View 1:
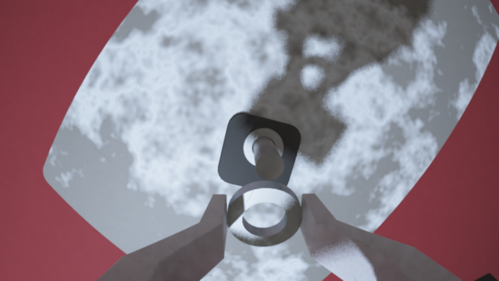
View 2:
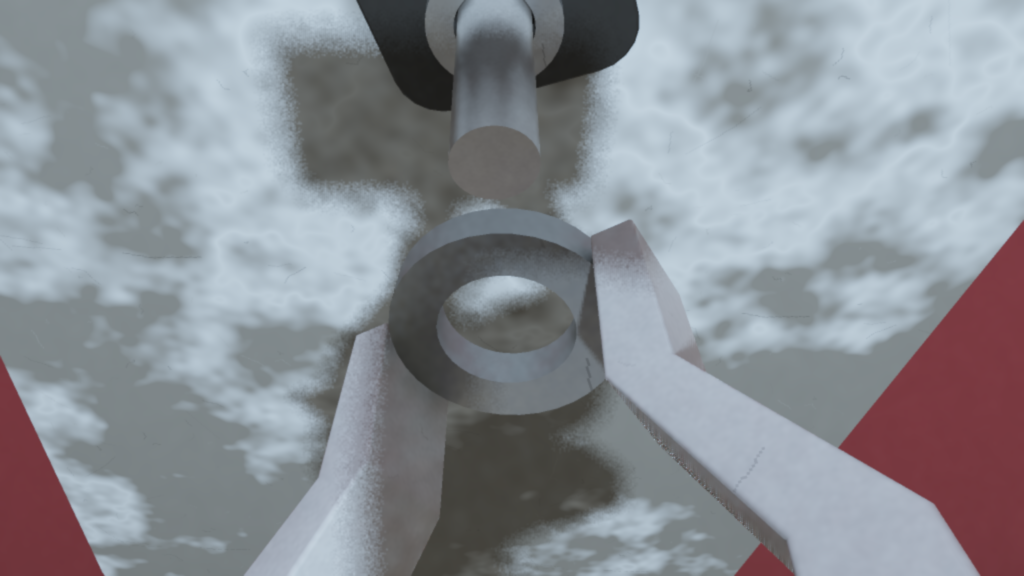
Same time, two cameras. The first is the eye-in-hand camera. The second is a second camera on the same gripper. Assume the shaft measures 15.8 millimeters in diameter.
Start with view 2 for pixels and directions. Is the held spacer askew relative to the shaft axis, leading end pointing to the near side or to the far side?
far side

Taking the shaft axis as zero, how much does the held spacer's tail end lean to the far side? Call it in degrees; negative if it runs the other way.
-9

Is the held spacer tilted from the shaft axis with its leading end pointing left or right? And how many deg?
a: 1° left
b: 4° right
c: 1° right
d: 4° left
b

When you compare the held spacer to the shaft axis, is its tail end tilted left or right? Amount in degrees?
left, 4°

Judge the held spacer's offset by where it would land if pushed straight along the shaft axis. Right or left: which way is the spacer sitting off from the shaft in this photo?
right

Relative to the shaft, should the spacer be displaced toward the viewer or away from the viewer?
Away from the viewer
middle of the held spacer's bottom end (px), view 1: [264, 211]
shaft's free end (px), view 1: [270, 166]
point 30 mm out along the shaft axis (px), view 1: [276, 187]
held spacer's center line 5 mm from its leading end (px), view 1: [264, 219]
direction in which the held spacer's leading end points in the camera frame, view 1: [0.00, -0.35, 0.93]
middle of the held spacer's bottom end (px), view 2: [509, 303]
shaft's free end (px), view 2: [494, 164]
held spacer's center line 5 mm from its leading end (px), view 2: [506, 328]
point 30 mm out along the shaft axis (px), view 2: [494, 292]
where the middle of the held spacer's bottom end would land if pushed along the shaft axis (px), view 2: [506, 121]
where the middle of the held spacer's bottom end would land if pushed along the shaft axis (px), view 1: [258, 177]
